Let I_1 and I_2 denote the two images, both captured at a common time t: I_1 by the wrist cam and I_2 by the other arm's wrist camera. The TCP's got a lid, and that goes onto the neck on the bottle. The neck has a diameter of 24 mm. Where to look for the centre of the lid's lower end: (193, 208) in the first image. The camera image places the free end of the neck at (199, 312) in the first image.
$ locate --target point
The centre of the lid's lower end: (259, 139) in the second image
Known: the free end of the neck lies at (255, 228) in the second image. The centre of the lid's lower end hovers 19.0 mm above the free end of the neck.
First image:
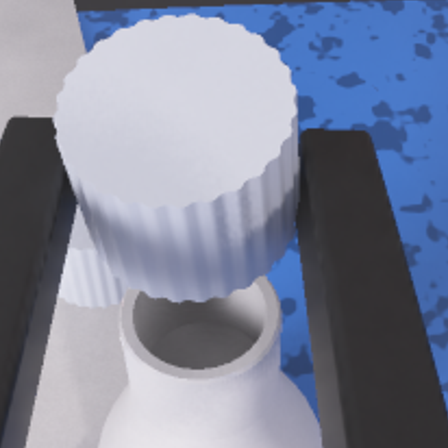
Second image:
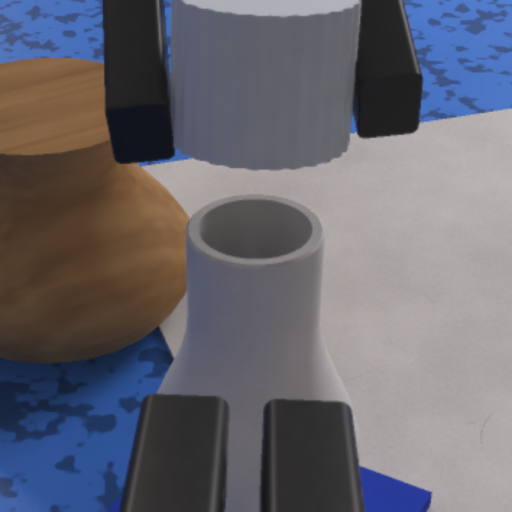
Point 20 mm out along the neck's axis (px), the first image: (192, 226)
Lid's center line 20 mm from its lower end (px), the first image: (176, 118)
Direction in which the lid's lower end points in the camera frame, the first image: [0.13, 0.63, 0.76]
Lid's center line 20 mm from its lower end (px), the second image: (265, 12)
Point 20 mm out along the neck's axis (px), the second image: (257, 121)
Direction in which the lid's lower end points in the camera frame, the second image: [-0.02, 0.88, 0.48]
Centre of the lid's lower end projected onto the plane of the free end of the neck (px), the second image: (257, 240)
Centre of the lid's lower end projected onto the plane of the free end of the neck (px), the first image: (199, 290)
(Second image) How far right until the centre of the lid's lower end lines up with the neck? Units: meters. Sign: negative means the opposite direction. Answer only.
-0.0004
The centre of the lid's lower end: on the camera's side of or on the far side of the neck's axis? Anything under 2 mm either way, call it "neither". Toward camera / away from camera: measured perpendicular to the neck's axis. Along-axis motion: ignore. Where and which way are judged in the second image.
Camera's side
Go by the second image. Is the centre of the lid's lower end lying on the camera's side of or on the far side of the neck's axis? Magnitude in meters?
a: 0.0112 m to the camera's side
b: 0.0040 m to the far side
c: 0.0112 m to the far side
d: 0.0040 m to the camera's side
d
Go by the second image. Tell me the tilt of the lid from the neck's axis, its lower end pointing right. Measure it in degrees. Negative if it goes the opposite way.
-1.7
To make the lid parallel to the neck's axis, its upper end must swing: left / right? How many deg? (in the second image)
Left, 1.7°
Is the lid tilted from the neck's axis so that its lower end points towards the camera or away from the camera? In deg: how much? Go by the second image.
Towards, 8.6°
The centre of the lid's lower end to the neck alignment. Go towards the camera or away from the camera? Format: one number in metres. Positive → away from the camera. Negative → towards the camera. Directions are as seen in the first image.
-0.0040
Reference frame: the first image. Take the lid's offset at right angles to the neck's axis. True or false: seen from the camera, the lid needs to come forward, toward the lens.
True
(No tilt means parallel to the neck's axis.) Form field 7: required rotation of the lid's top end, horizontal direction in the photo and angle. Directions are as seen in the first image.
Right, 3.1°
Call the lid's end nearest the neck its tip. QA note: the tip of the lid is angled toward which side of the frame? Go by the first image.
Right
